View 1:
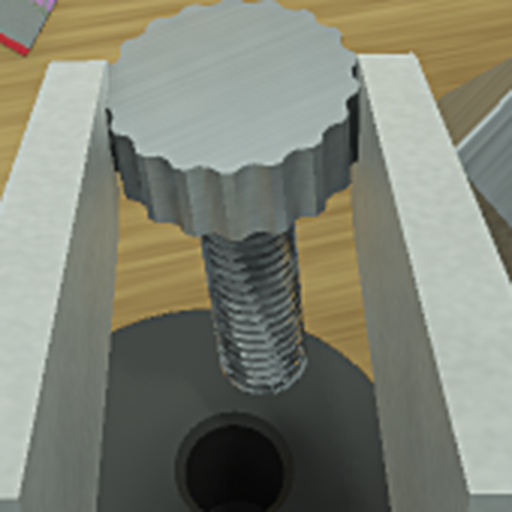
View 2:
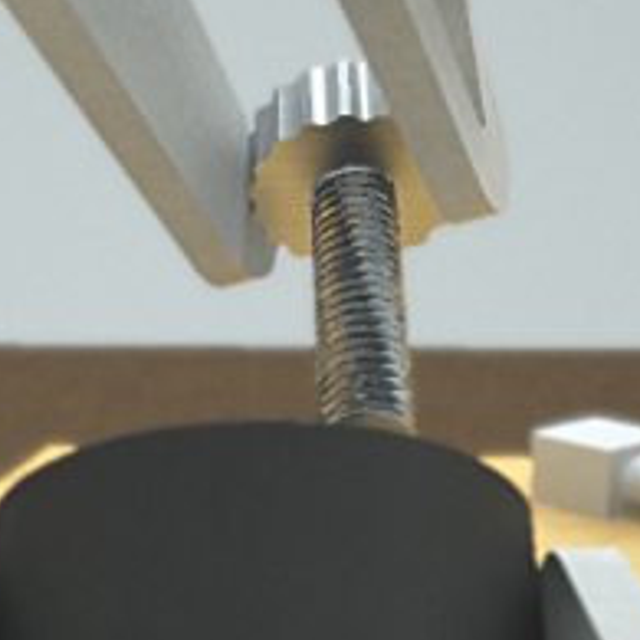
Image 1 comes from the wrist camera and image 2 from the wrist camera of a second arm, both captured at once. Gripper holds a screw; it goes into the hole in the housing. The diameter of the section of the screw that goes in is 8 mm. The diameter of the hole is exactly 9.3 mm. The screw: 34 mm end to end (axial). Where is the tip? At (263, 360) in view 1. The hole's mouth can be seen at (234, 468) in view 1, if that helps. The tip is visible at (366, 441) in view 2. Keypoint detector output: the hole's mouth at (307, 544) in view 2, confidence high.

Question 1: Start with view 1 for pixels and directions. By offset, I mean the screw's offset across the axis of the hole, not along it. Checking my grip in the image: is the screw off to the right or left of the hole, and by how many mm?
Right, 3.0 mm
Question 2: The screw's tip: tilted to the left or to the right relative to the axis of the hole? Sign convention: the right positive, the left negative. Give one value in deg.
4
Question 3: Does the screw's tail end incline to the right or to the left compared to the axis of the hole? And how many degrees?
4° left
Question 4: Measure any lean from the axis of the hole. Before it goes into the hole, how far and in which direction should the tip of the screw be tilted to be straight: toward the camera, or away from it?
8° away from the camera
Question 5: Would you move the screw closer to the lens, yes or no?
Yes
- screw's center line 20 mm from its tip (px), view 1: (244, 208)
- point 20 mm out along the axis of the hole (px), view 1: (228, 364)
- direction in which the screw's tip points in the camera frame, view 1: [0.12, 0.78, 0.61]
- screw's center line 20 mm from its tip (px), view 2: (356, 254)
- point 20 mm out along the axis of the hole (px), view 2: (301, 313)
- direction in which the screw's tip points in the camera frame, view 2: [-0.02, 0.85, -0.53]
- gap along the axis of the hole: 10.2 mm
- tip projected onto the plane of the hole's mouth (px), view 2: (371, 560)
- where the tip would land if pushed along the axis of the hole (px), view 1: (264, 411)
